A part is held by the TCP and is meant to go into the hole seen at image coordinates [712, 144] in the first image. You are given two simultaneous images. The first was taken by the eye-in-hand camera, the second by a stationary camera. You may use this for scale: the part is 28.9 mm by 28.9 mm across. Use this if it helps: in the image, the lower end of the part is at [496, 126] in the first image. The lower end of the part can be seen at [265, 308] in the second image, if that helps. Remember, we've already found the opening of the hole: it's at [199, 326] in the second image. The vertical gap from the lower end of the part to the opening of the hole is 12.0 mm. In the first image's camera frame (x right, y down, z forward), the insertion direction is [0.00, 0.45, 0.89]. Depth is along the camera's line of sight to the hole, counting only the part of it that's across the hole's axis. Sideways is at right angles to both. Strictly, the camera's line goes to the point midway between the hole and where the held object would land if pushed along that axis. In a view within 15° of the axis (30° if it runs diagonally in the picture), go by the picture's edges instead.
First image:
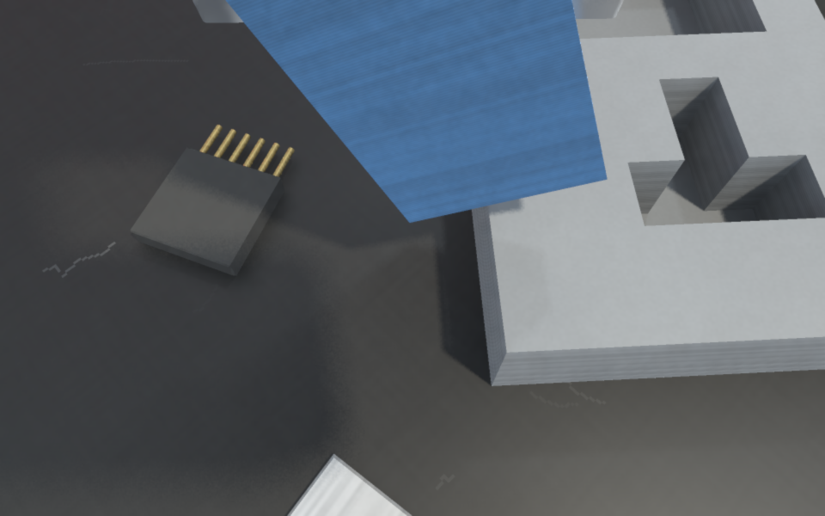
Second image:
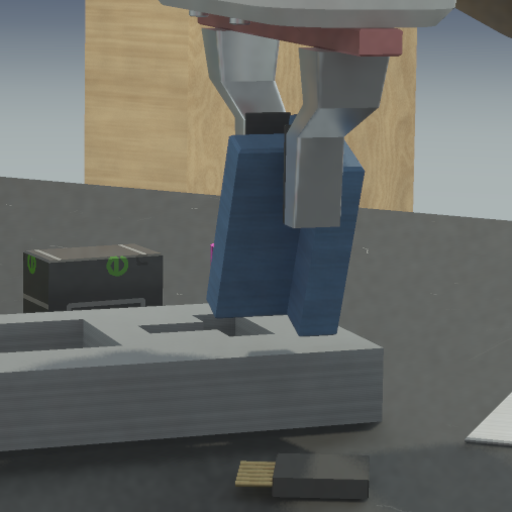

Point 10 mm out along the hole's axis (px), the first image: [740, 106]
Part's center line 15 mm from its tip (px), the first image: [467, 58]
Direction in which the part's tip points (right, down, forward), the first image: [0.38, 0.42, 0.82]
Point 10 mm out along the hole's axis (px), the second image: [200, 289]
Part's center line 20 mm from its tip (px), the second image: [275, 240]
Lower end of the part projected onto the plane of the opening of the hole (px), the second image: [264, 354]
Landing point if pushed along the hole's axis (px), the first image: [488, 171]
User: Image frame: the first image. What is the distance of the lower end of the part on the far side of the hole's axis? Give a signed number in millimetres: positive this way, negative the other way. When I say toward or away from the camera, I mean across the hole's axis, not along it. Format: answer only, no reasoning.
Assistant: -23.8
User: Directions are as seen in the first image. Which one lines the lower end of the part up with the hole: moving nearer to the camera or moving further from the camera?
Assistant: Further
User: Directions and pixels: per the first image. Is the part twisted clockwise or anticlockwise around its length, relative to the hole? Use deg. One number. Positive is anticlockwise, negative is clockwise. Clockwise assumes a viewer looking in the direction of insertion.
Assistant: -2
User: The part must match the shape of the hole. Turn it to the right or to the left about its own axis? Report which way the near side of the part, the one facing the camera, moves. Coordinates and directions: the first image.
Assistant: Right
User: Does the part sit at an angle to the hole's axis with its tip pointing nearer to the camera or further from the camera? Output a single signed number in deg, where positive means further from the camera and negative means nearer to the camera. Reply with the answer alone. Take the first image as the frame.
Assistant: 11
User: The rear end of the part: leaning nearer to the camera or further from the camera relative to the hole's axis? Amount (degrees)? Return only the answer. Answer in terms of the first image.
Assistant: 11° nearer
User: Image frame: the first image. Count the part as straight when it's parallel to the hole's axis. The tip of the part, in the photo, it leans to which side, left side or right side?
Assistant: right
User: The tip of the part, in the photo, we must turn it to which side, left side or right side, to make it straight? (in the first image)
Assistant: left
